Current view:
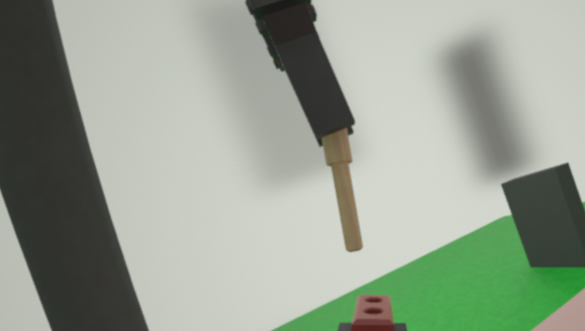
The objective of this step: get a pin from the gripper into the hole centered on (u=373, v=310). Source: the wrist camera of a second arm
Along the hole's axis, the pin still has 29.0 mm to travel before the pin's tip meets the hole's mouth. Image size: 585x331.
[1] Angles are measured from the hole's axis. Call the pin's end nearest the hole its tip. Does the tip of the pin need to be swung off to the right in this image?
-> No.

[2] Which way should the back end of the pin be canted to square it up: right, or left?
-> It should be canted right.
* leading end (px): [354, 250]
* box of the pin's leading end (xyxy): [348, 249, 361, 252]
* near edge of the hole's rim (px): [373, 313]
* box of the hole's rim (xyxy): [364, 307, 382, 313]
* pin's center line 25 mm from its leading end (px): [345, 199]
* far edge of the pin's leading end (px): [355, 250]
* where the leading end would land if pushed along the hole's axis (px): [352, 310]
